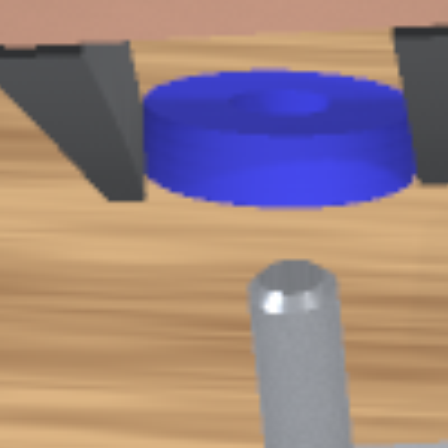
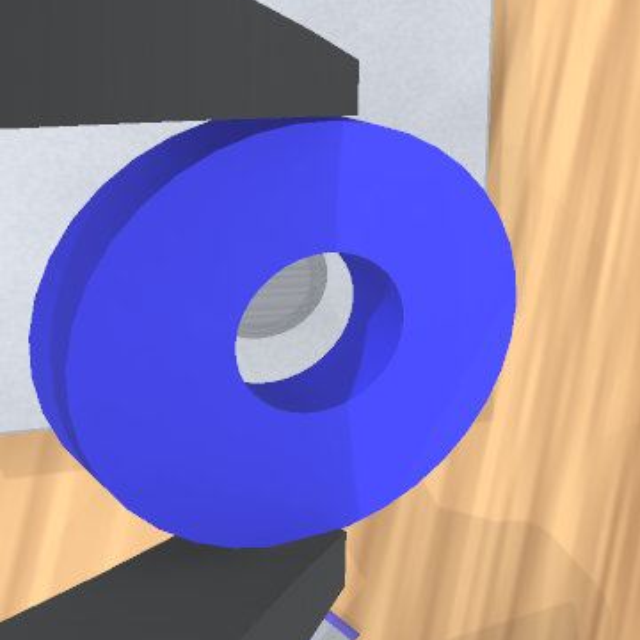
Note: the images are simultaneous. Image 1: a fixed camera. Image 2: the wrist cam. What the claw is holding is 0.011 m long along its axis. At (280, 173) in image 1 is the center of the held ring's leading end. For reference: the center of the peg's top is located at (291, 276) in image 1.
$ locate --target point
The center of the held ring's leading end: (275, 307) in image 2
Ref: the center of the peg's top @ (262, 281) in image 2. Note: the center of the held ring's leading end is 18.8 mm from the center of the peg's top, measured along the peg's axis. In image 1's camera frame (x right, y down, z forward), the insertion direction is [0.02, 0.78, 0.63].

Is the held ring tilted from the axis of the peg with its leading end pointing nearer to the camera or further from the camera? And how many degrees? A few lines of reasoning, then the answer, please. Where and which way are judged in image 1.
If it were straight, the held ring would be seen about 58° from end-on
It's seen about 75° from end-on
Its tail end leans 75 - 58 = 17° further from the camera, so its leading end points nearer to the camera
Answer: Nearer, 17°
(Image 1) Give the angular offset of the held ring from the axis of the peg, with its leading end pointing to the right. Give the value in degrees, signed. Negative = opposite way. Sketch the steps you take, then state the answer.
Leading end at (280, 173)
10 mm back along its center line: (280, 108)
If it were straight, that would be at (274, 116)
The difference has a component of 7.1 px to the right
At about 6.7 px/mm, that's 7.1 / 6.7 = 1.1 mm
Its tail end leans asin(1.1 / 10) = 6° that way, so its leading end points to the left
Answer: -6
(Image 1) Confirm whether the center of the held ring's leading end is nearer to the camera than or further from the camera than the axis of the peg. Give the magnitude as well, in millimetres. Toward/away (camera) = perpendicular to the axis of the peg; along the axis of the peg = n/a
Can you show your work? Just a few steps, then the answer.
Leading end at (280, 173), peg at (291, 276)
Gap along the axis ≈ 18.8 mm
Pushed straight on, it lands at (290, 277)
Its miss has a component of 0.2 px nearer to the camera
Scale that way ≈ 3.58 px/mm
Offset = 0.2 / 3.58 = 0.1 mm
Answer: Nearer, 0.1 mm
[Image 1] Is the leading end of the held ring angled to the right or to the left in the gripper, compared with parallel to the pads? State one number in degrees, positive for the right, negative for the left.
-5
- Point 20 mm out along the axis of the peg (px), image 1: (280, 165)
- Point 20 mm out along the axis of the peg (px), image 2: (277, 310)
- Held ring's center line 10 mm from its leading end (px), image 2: (319, 330)
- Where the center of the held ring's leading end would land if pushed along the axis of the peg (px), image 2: (261, 280)
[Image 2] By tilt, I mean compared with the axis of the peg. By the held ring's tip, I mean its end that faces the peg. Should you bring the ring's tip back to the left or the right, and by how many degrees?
The right, 17°
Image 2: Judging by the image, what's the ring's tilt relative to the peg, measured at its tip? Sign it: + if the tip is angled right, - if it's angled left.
-17°
